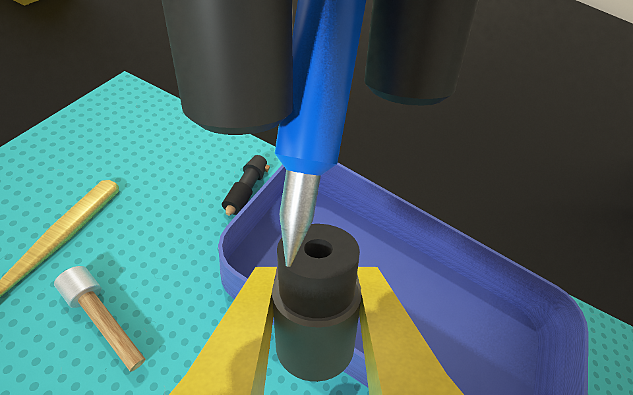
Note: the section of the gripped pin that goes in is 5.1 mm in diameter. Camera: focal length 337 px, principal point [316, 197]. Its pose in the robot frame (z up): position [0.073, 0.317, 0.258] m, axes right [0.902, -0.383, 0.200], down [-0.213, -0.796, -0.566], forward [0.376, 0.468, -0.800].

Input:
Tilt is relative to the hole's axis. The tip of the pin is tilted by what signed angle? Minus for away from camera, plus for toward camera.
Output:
+25°
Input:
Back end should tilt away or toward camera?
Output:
toward
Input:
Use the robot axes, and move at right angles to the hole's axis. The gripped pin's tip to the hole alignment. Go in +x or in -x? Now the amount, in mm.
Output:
+x, 10.6 mm
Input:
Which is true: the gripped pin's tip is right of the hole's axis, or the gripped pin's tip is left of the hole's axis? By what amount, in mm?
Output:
Left, 5.1 mm
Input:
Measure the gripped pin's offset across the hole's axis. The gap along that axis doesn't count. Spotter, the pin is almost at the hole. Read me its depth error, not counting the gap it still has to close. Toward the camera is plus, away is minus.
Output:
+14.4 mm
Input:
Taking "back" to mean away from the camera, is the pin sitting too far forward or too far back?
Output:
too far forward
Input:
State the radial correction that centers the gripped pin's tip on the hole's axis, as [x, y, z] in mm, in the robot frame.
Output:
[10.6, 10.0, -4.5]
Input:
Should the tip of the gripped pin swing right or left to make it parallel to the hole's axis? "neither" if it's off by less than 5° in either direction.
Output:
Right
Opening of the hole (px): [318, 248]
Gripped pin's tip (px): [288, 265]
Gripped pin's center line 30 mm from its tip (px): [322, 60]
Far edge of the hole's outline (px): [318, 239]
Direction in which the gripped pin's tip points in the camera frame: [-0.17, 0.98, 0.13]
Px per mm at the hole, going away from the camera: 3.3
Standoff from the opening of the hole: 9.0 mm
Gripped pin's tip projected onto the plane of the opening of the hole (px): [289, 306]
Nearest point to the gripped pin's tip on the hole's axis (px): [319, 211]
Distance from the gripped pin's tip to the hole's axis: 15.3 mm
